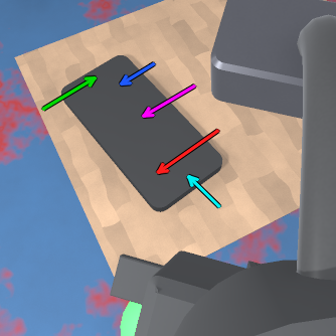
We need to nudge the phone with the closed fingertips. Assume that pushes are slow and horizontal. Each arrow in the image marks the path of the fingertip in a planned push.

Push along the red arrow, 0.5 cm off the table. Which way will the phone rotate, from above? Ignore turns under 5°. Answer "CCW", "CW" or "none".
CW
